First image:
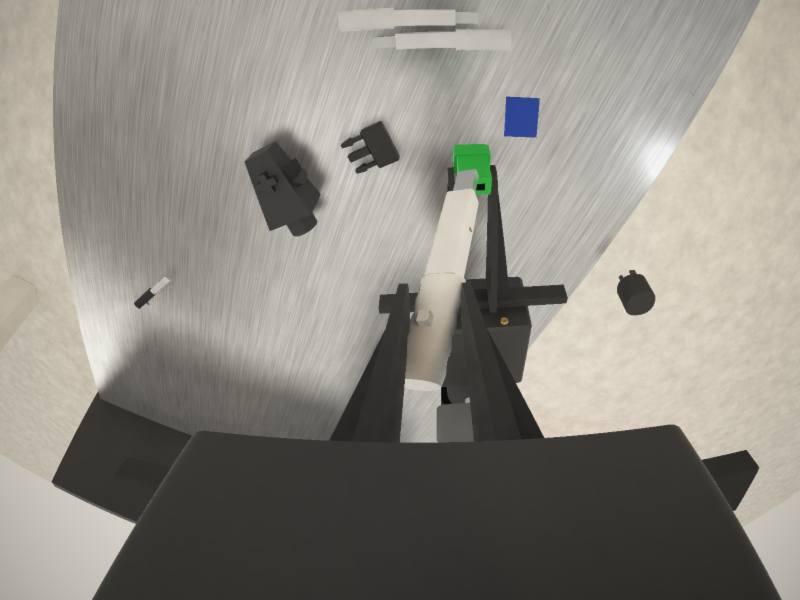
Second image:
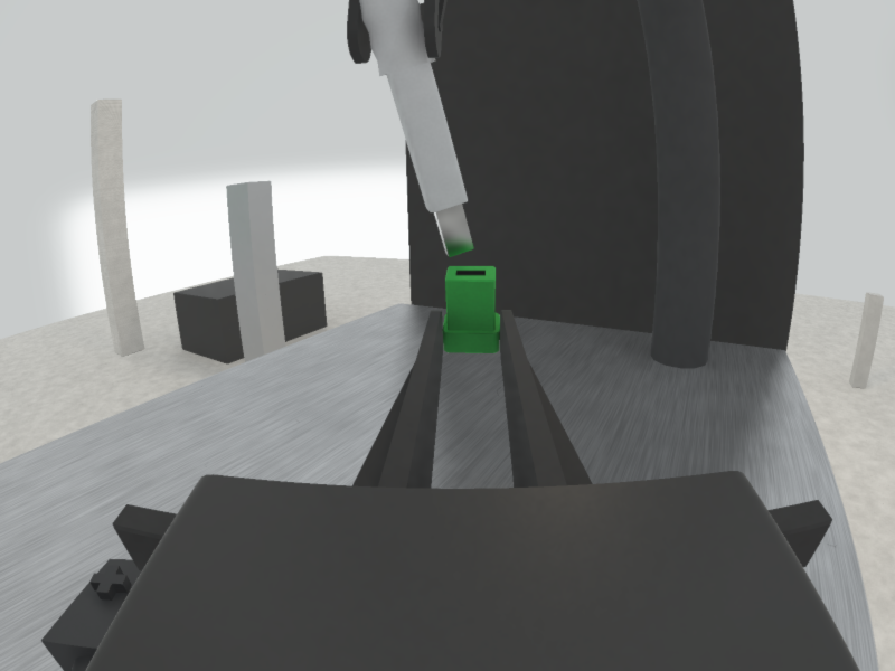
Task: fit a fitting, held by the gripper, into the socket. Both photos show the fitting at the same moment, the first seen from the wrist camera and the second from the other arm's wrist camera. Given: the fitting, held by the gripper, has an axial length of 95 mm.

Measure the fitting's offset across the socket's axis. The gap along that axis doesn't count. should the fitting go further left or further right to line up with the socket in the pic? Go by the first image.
further right
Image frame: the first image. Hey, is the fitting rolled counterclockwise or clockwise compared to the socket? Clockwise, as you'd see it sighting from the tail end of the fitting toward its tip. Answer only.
Counterclockwise
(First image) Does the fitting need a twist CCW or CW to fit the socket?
It needs a 19.6° twist CW.
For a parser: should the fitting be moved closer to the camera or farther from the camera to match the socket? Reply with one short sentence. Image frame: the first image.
It should be moved farther from the camera.
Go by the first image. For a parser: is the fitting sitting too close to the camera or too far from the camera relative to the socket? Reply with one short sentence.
It is too close to the camera.
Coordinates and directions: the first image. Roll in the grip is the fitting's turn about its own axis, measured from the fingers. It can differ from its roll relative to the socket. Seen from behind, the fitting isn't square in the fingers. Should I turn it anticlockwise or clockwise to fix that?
clockwise
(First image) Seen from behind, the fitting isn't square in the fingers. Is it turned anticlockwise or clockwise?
anticlockwise
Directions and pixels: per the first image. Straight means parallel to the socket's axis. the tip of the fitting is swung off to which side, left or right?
right
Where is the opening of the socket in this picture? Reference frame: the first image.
(475, 187)
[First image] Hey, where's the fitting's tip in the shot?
(468, 173)
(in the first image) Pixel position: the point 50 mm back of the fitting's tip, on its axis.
(446, 265)
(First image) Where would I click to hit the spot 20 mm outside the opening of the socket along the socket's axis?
(479, 219)
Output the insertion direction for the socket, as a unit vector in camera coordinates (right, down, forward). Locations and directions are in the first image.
[0.02, -0.81, 0.58]
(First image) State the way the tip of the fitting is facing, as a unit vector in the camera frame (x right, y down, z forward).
[0.24, -0.80, 0.55]
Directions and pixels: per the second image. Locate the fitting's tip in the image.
(460, 251)
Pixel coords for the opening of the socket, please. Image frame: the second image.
(470, 272)
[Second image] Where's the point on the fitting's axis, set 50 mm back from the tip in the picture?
(414, 91)
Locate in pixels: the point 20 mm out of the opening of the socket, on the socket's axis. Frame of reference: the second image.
(469, 206)
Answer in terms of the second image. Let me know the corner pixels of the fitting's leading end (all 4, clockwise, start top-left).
(446, 253), (470, 245), (473, 249), (449, 257)
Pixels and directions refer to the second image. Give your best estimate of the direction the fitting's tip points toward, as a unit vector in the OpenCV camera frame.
[0.25, 0.83, 0.50]
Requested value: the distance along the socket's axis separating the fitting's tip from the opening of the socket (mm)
2.5 mm
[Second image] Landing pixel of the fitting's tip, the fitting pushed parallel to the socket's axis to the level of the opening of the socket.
(460, 258)
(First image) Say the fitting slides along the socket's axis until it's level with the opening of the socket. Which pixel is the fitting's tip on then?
(467, 169)
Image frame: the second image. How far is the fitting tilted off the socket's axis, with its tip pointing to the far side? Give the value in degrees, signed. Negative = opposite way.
-0.5
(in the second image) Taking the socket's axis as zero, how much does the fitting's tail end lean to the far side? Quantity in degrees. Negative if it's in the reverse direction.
0.5
